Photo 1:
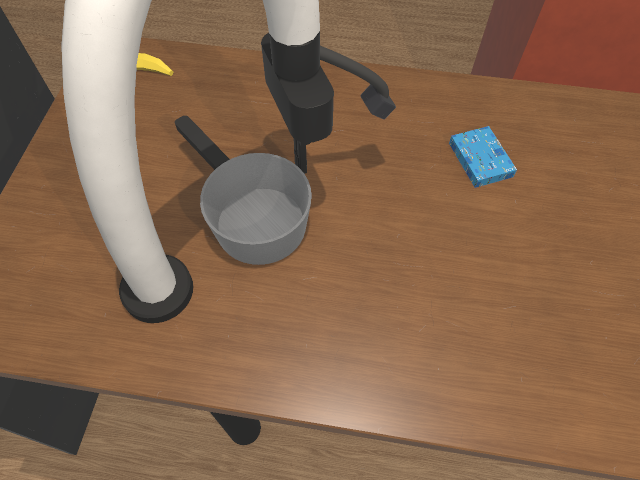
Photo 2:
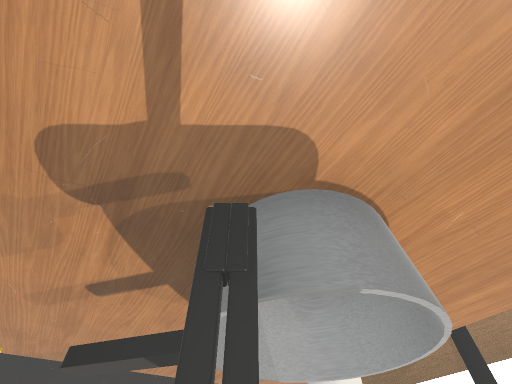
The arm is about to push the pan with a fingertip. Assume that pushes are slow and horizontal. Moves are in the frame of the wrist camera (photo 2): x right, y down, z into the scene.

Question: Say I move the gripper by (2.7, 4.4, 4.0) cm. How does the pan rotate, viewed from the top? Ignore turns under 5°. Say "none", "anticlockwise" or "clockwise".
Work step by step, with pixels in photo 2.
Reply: The push goes from (231, 211) to (280, 276).
In photo 2, it goes mostly down.
The center of mass is at (296, 283). Projected to the push's height, it's at (298, 292).
The push's line passes through the center of mass.
Pushing down, through the center of mass, slides it with almost no turn.
Answer: none

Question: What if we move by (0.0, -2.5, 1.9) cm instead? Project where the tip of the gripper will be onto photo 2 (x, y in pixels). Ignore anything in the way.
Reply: (234, 163)

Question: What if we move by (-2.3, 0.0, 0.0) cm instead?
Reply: (184, 211)

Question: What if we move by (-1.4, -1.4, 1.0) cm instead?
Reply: (206, 184)

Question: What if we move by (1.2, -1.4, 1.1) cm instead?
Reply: (257, 183)

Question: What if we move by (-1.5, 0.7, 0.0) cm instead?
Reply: (201, 225)

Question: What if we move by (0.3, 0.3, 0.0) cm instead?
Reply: (238, 217)
